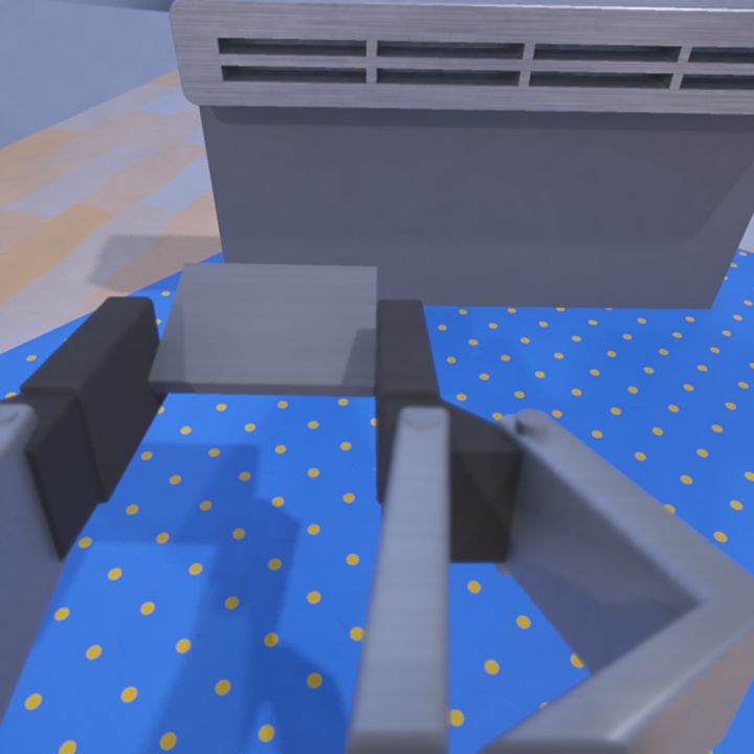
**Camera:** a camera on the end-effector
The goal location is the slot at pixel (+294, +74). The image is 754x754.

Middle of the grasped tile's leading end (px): (282, 270)
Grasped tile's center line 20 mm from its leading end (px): (272, 331)
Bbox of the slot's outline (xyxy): [220, 65, 366, 83]
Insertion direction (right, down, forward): [-0.01, -0.65, 0.76]
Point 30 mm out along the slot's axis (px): (284, 104)
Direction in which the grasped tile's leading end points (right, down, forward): [0.01, -0.77, 0.63]
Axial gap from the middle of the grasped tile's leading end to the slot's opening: 82.2 mm
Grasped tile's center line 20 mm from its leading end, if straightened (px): (271, 319)
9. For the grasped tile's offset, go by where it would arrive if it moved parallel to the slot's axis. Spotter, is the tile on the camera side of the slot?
No
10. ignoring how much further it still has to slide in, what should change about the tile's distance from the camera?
make it closer
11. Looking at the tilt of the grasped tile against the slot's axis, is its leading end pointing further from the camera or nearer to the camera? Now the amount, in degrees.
10.0 deg nearer
